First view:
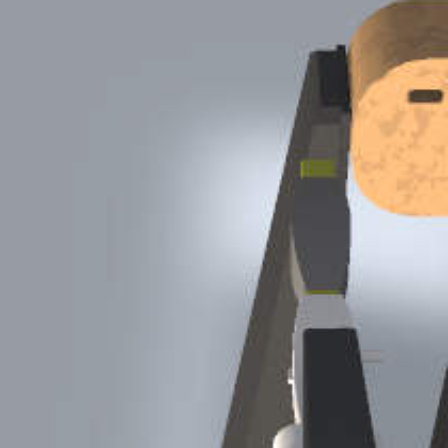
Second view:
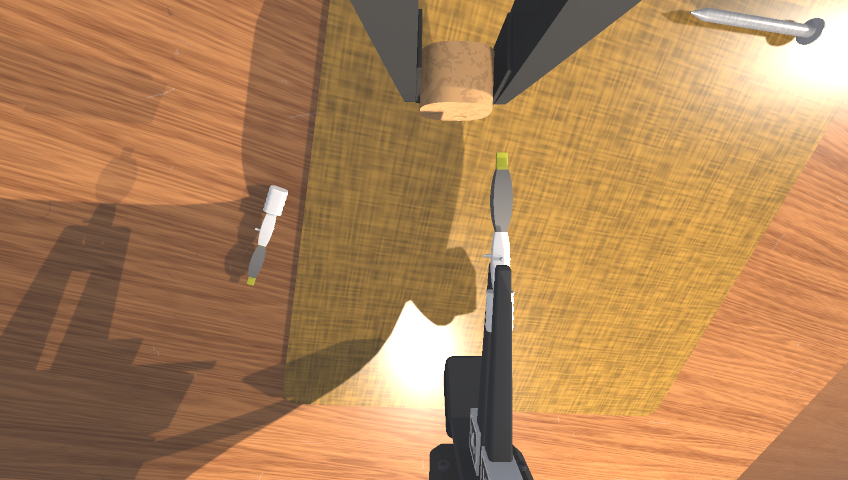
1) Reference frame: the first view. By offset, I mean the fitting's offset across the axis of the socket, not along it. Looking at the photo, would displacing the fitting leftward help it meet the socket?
No
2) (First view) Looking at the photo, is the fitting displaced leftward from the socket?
Yes
